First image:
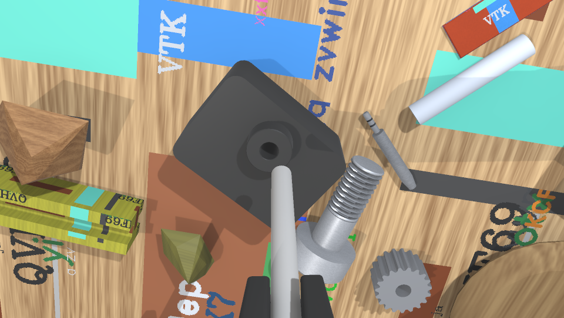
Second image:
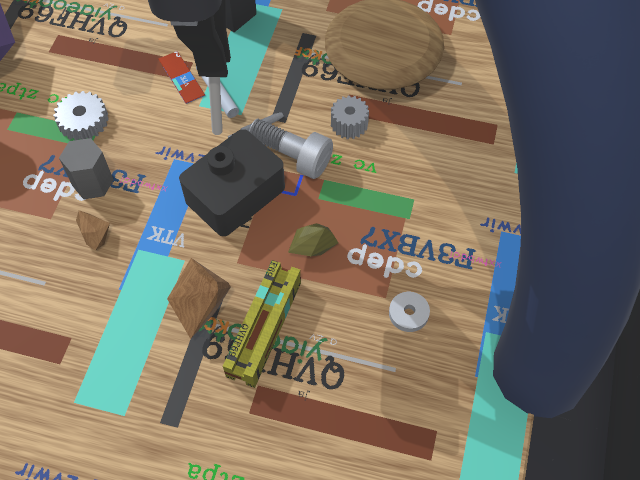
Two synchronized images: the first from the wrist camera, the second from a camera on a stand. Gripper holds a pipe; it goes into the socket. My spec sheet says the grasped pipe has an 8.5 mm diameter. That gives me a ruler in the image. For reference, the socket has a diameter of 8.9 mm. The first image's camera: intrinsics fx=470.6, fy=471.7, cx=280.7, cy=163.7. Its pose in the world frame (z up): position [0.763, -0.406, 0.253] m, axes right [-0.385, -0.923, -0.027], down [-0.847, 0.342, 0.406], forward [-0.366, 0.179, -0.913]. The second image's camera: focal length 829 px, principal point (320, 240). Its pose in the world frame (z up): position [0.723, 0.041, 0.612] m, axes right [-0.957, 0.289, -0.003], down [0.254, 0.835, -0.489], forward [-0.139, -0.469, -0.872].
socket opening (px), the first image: (269, 151)
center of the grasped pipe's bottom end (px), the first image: (281, 174)
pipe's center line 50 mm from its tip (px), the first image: (283, 248)
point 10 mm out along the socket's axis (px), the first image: (268, 159)
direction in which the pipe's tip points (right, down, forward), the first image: [-0.02, -0.47, 0.88]
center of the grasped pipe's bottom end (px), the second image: (217, 130)
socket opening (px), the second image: (220, 156)
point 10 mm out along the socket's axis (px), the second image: (218, 149)
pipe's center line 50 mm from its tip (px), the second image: (214, 89)
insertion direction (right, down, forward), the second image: [0.00, 0.49, 0.87]
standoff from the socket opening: 26.7 mm
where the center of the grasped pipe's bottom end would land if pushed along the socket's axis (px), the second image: (220, 150)
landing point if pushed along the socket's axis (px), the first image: (282, 150)

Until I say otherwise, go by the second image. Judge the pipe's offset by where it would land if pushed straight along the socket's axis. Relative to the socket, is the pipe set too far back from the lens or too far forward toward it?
Too far back from the lens, 6.4 mm.

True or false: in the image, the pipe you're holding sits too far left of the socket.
False

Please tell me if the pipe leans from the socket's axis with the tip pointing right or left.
left

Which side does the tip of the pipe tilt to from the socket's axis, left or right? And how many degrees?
left, 4°
